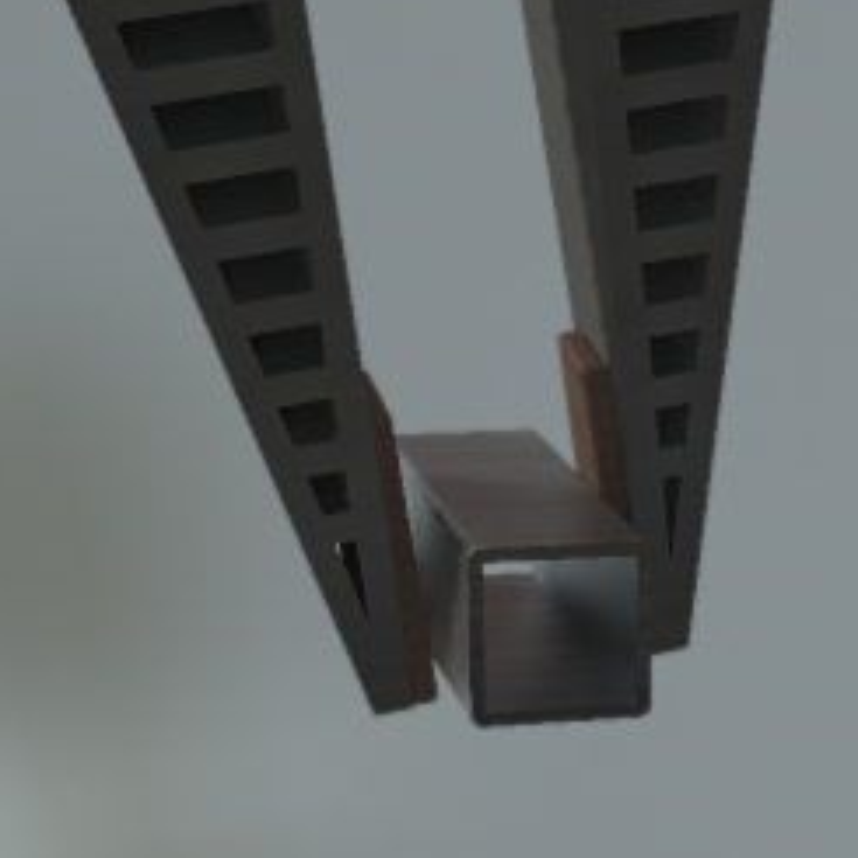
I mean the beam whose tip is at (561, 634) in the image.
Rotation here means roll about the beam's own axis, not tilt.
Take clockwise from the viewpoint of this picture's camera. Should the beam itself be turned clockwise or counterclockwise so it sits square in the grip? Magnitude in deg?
9.2° counterclockwise
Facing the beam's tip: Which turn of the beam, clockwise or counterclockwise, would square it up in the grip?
Counterclockwise
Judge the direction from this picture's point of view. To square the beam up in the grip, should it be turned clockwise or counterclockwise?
Counterclockwise
